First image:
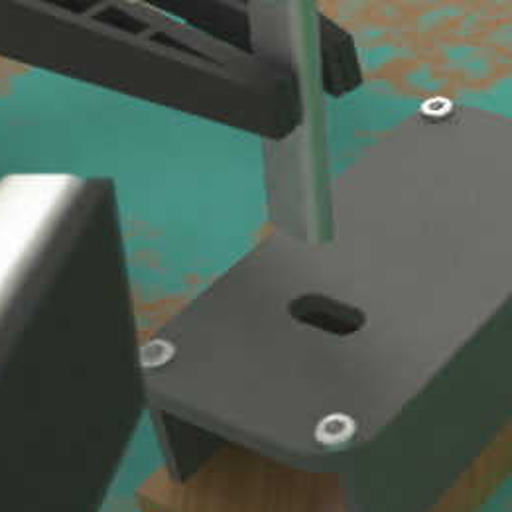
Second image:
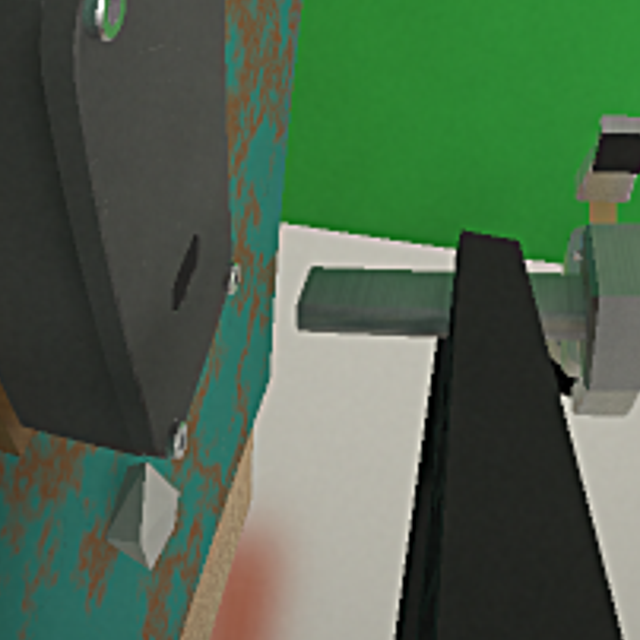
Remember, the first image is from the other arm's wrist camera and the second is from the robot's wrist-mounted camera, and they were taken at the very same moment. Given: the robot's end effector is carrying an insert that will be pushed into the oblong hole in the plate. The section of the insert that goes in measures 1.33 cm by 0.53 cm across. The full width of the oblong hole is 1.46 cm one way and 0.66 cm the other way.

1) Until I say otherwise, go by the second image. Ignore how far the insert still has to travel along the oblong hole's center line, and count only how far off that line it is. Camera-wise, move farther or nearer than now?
Nearer
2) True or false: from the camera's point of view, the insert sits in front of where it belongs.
False
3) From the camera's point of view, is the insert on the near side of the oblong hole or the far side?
The far side.
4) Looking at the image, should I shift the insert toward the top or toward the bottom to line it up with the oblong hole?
Shift it toward the top of the image.
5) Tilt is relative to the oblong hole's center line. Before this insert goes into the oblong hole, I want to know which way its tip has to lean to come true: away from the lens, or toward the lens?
Toward the lens
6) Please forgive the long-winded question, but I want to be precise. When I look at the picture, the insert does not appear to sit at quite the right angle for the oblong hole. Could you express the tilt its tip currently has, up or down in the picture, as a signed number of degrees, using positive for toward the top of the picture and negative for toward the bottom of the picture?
-6°
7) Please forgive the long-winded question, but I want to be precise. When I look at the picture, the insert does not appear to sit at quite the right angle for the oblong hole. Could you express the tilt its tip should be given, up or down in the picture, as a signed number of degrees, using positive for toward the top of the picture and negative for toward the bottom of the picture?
+6°
